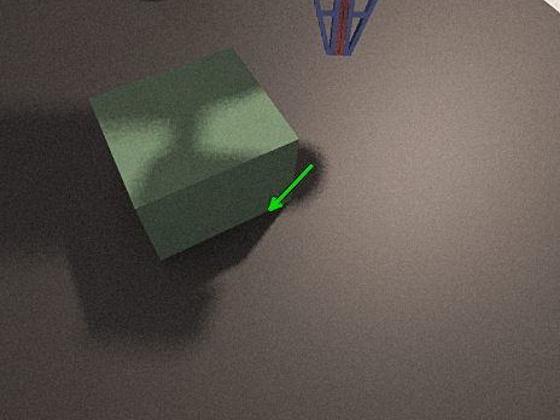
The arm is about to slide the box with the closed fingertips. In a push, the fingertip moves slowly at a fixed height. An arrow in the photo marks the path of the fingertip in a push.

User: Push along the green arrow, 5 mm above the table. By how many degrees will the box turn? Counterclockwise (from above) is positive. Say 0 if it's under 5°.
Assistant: -8
